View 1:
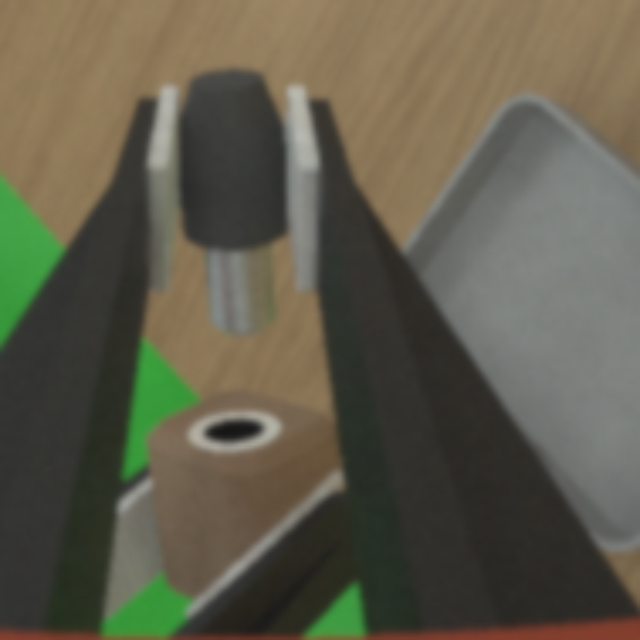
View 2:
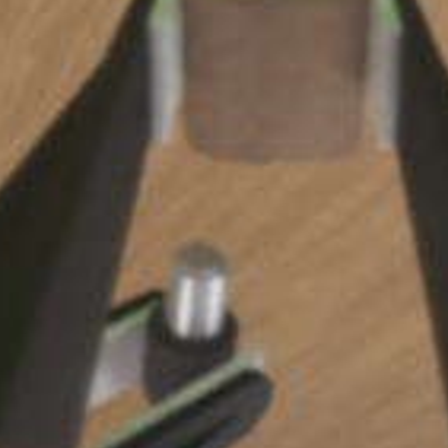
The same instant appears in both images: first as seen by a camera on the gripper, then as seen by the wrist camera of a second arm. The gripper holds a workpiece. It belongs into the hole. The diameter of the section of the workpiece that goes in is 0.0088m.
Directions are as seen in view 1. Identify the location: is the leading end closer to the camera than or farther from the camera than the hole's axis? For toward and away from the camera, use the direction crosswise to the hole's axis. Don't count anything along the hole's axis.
closer

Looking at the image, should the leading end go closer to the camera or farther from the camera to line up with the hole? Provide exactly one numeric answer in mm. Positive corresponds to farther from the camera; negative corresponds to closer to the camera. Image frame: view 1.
8.7

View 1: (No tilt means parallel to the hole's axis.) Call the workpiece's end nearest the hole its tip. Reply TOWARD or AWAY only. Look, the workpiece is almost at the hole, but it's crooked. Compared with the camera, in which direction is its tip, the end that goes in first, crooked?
AWAY

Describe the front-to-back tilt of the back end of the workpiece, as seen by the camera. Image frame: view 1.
Leaning toward the camera

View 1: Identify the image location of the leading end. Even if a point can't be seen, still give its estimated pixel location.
(243, 325)

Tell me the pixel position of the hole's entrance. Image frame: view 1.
(234, 430)

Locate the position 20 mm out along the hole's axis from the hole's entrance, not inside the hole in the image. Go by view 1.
(220, 300)

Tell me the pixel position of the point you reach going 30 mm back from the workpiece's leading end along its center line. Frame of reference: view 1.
(228, 110)

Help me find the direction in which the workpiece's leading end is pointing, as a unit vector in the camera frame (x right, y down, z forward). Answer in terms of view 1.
[0.06, 0.97, 0.22]

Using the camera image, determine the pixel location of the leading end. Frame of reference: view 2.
(200, 255)

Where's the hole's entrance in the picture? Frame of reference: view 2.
(258, 136)

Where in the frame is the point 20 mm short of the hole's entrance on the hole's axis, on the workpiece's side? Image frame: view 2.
(257, 243)

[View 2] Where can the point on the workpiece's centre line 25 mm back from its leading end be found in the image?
(187, 374)

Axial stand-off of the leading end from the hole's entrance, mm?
19.1 mm

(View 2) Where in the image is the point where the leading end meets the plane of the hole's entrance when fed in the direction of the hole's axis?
(198, 152)

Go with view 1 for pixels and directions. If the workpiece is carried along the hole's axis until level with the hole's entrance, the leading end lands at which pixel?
(256, 454)
